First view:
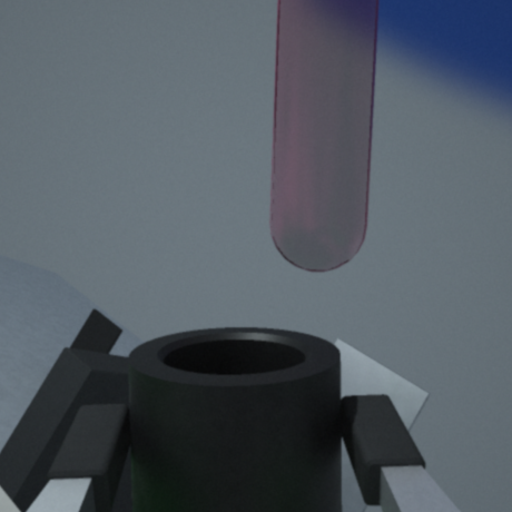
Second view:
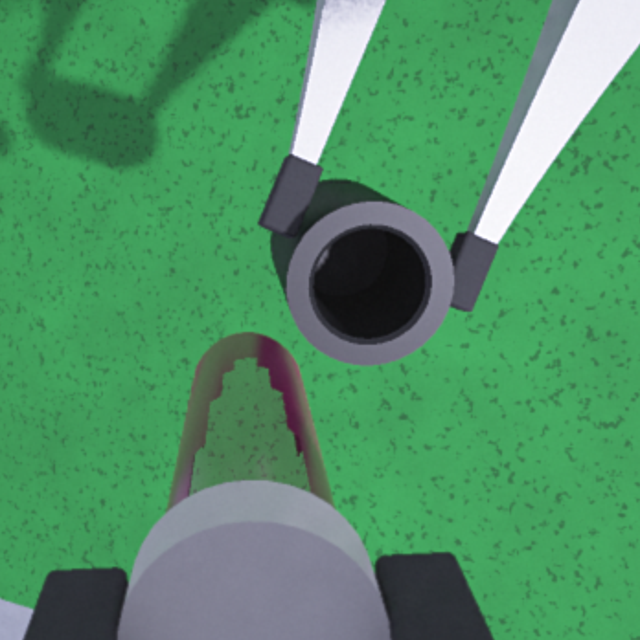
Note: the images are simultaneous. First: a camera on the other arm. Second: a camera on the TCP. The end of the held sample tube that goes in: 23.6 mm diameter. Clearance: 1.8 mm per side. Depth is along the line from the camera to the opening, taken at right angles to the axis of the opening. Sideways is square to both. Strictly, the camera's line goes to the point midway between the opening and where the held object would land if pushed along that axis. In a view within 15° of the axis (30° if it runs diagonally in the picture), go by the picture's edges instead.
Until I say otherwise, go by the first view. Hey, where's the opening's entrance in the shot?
(234, 350)
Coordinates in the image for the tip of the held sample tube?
(315, 270)
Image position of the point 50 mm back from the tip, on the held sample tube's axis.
(324, 63)
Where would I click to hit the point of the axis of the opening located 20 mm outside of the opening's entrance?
(232, 246)
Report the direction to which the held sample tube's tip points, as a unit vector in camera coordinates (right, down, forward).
[-0.03, 1.00, 0.08]
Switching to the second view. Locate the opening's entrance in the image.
(370, 285)
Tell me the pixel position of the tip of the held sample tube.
(247, 372)
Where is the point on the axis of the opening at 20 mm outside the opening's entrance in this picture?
(387, 305)
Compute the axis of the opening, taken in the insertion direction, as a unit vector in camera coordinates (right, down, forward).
[-0.03, -0.24, 0.97]
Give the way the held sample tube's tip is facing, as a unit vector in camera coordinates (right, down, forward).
[0.00, -0.19, 0.98]
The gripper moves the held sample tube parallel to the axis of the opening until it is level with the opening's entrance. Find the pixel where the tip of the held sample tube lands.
(245, 356)
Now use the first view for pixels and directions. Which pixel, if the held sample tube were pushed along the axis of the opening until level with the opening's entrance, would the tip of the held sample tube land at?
(316, 318)
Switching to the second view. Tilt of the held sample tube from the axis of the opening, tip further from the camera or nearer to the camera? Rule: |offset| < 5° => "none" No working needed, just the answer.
none
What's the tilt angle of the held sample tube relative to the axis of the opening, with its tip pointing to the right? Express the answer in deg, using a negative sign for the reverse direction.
1
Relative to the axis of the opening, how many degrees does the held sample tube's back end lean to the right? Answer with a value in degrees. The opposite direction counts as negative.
-1
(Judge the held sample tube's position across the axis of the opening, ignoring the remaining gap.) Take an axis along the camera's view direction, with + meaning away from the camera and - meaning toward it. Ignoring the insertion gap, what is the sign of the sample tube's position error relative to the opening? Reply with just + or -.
+
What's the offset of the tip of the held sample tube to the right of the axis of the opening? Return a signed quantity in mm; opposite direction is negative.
-34.3
